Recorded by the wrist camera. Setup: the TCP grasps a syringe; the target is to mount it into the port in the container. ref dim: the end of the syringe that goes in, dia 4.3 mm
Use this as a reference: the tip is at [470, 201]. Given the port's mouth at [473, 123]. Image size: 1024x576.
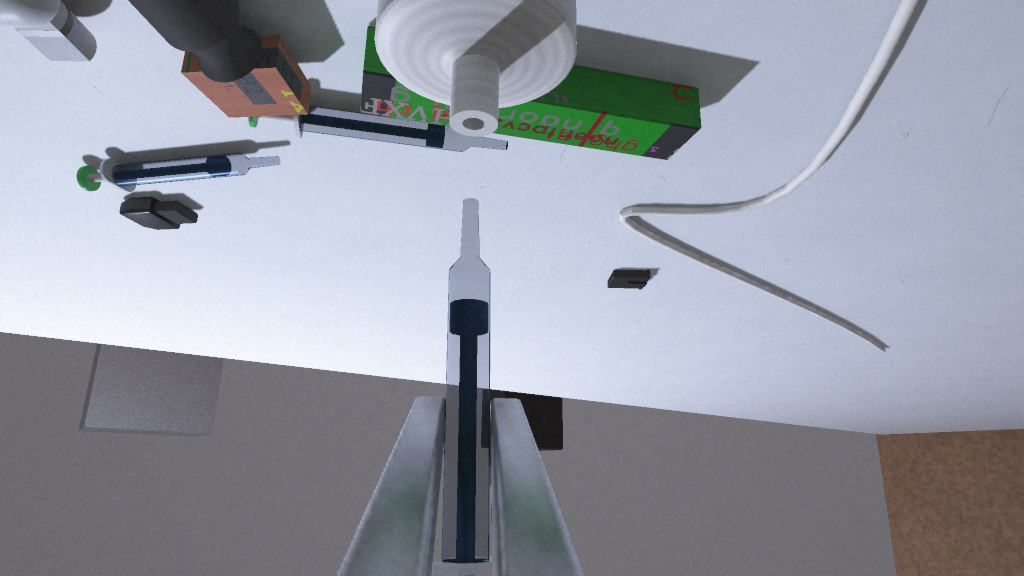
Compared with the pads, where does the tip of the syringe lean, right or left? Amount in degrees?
left, 1 degree
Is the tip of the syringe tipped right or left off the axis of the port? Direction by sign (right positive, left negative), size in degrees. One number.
-1
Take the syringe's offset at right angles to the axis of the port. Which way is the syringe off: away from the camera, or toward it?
away
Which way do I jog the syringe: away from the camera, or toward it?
toward
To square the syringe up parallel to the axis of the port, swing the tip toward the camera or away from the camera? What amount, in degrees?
toward, 1 degree
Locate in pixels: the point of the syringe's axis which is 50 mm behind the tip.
[467, 427]
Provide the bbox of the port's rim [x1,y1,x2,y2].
[462, 117, 484, 129]
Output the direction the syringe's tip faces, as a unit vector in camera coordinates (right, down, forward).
[-0.01, -0.95, 0.30]
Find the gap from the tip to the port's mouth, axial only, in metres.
0.018 m
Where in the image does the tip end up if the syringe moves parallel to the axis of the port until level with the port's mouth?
[473, 130]
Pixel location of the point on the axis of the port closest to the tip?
[470, 195]
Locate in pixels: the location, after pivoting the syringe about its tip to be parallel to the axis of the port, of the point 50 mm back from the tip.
[461, 428]
